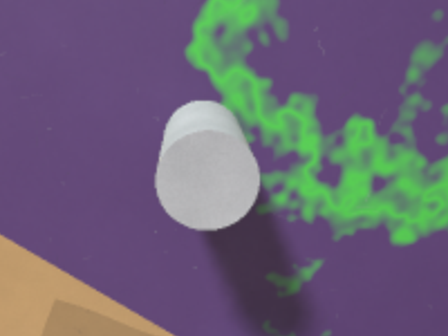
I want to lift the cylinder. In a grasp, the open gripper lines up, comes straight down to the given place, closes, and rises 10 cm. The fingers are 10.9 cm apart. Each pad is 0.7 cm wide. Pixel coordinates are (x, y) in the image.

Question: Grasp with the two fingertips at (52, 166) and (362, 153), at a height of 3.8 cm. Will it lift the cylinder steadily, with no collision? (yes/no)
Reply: yes
